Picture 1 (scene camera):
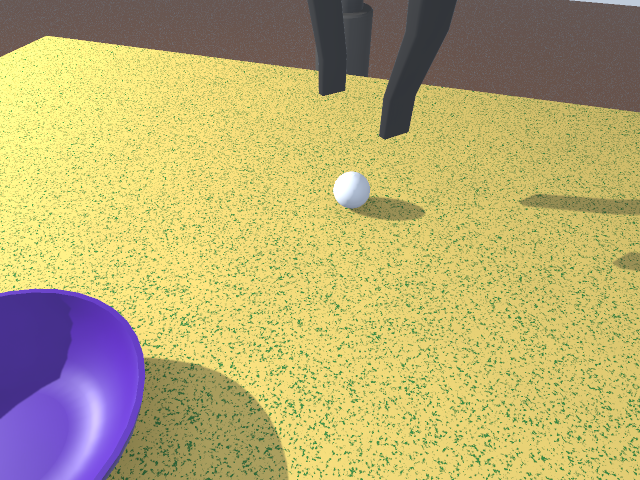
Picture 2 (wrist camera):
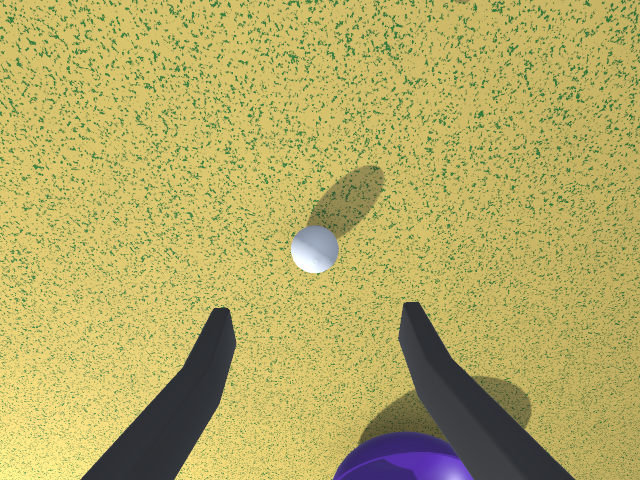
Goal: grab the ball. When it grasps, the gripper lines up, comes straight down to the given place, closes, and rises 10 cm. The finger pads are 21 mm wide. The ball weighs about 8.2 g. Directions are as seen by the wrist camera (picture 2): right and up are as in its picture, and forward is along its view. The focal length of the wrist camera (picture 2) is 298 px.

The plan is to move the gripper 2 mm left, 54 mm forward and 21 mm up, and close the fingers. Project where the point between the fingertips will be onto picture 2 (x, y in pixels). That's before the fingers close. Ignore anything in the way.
(315, 263)

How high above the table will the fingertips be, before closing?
25 mm

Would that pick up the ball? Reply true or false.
false
